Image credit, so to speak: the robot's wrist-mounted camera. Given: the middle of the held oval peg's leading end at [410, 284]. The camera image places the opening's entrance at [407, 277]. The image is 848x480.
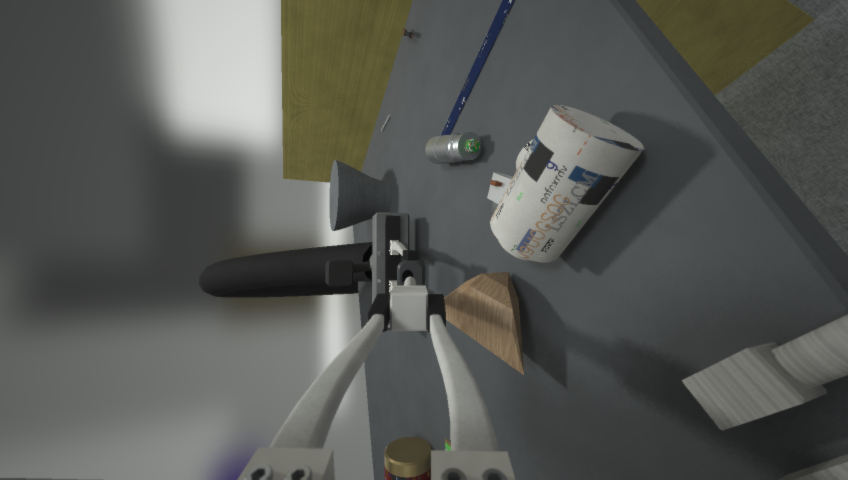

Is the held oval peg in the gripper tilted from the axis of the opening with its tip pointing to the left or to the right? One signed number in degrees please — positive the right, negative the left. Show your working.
Tip at [410, 284]
50 mm back along its center line: [409, 296]
If it were straight, that would be at [405, 295]
The difference has a component of 4.7 px to the right
At about 1.62 px/mm, that's 4.7 / 1.62 = 2.9 mm
Its tail end leans asin(2.9 / 50) = 3° that way, so its tip points to the left
=> -3
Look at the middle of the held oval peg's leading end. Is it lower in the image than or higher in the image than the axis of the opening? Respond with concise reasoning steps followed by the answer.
Tip at [410, 284], opening at [407, 277]
Gap along the axis ≈ 29.7 mm
Pushed straight in, it lands at [412, 280]
Its miss has a component of 2.5 px toward the bottom of the picture
Scale that way ≈ 1.15 px/mm
Offset = 2.5 / 1.15 = 2.2 mm
=> lower
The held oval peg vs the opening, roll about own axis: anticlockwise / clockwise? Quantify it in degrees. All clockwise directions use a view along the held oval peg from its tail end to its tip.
0°
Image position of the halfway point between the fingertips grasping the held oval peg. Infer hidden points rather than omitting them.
[410, 302]
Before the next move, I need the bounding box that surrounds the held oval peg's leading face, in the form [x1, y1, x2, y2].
[404, 276, 416, 292]
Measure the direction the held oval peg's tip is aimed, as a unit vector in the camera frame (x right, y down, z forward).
[-0.04, 0.00, 1.00]
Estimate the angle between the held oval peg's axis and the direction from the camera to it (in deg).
8°
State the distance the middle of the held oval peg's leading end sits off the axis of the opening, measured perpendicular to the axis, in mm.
4.6 mm
